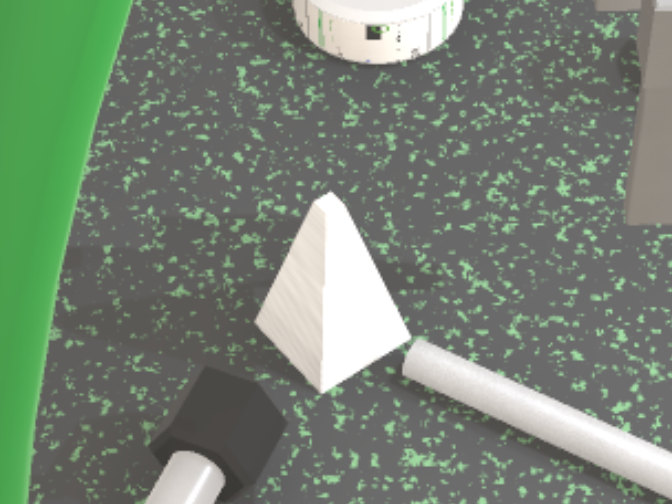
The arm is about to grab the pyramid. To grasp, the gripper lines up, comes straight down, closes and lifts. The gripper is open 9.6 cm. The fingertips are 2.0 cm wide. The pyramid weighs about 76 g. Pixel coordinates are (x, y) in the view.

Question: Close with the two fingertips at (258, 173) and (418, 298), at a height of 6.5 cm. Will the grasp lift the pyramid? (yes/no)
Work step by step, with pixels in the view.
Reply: Way in: clear.
The fingers overlap it by 2.0 cm from their tips.
Width at the pads: 1.8 cm
Once gripped, the pads press on it about 15° from head-on.
Weight: about 76 g
Center of mass: (331, 294), 0.1 cm horizontally from the middle of where it's gripped
The pads can hold that.
Answer: yes
